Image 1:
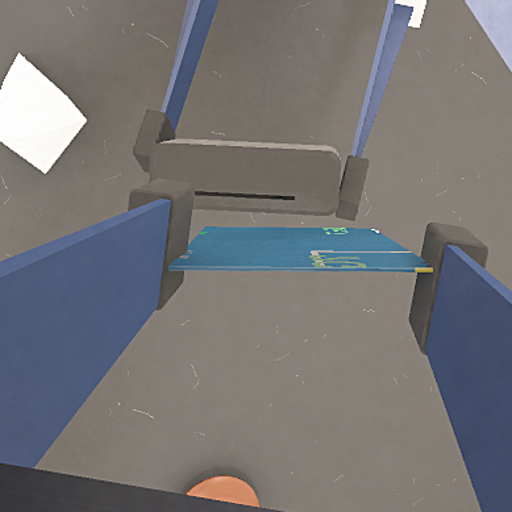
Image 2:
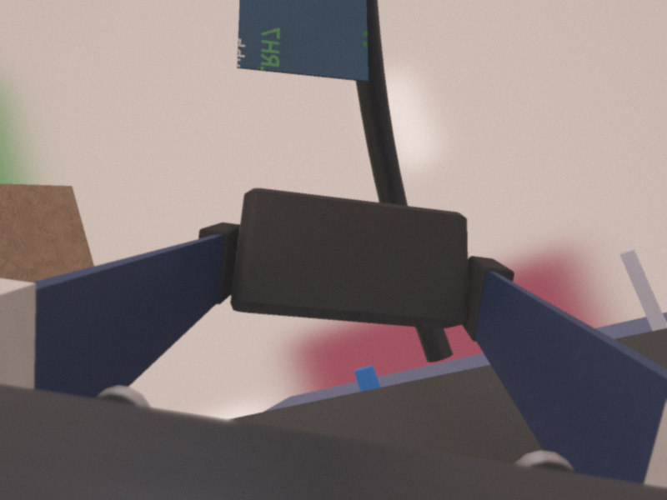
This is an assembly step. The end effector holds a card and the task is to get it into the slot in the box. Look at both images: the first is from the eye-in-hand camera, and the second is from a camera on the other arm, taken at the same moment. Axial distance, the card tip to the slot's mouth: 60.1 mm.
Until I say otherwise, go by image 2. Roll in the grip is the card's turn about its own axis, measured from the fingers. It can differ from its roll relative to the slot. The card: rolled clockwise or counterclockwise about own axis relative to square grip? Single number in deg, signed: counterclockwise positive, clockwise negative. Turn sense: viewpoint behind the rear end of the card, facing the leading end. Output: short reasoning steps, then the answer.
Across its leading end, its midline runs from (240, 68) to (364, 81)
Square in the fingers, that would run from (241, 73) to (366, 76)
So it's rolled about 8° counterclockwise
So: 8
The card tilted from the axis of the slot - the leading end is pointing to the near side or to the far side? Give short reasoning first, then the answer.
Leading end at (304, 75)
30 mm back along its center line: (304, 10)
If it were straight, that would be at (309, 15)
The difference has a component of 4.9 px to the near side
At about 1.84 px/mm, that's 4.9 / 1.84 = 2.7 mm
Its rear end leans asin(2.7 / 30) = 5° that way, so its leading end points to the far side
So: far side
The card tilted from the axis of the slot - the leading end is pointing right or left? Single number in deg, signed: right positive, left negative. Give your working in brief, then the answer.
Leading end at (304, 75)
30 mm back along its center line: (304, 10)
If it were straight, that would be at (309, 15)
The difference has a component of 5.0 px left
At about 2.35 px/mm, that's 5.0 / 2.35 = 2.1 mm
Its rear end leans asin(2.1 / 30) = 4° that way, so its leading end points right
So: 4
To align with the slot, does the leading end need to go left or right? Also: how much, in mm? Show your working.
Leading end at (304, 75), slot at (366, 219)
Gap along the axis ≈ 60.1 mm
Pushed straight in, it lands at (291, 212)
Its miss has a component of 75.8 px left
Scale that way ≈ 2.66 px/mm
Offset = 75.8 / 2.66 = 28.5 mm
So: right, 28.5 mm
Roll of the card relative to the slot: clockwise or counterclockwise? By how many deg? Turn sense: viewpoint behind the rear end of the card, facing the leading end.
counterclockwise, 2 deg
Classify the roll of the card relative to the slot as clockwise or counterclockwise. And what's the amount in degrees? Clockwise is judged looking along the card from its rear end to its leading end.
counterclockwise, 2 deg
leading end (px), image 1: (289, 228)
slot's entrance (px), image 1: (227, 194)
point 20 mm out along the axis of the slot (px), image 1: (220, 201)
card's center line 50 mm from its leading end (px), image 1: (296, 247)
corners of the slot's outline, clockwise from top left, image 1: (163, 189), (292, 196), (292, 200), (162, 193)
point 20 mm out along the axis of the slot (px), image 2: (368, 171)
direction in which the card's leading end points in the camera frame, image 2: [0.01, 0.98, -0.18]
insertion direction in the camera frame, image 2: [-0.06, 0.96, -0.27]
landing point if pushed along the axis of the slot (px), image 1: (297, 203)
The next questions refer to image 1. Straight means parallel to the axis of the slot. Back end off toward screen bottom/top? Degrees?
Toward screen top, 4°
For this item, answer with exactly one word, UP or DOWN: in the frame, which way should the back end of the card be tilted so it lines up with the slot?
DOWN
